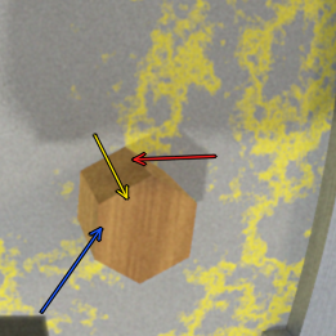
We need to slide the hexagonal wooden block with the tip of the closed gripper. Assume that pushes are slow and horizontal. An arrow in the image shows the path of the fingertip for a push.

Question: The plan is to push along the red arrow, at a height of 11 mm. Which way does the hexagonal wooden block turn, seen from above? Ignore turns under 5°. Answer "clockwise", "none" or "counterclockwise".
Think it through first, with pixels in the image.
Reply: The push goes from (214, 156) to (134, 159).
In the image, it goes mostly left.
The center of mass is at (132, 211). Projected to the push's height, it's at (127, 204).
The push's line passes above the center of mass.
Pushing left, above the center of mass, turns it counterclockwise.
Answer: counterclockwise
